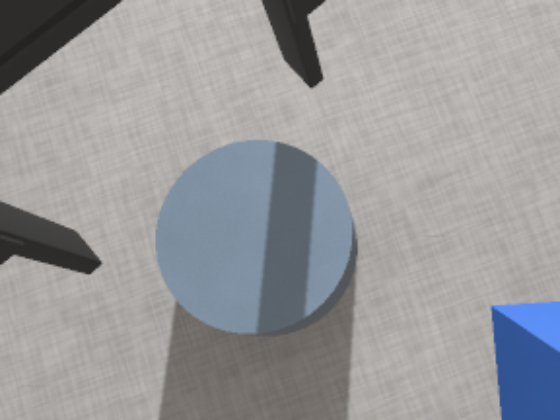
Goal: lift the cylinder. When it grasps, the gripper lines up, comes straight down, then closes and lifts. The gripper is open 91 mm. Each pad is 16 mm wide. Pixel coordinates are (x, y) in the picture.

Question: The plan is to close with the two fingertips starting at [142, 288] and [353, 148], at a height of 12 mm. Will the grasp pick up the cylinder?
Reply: Yes
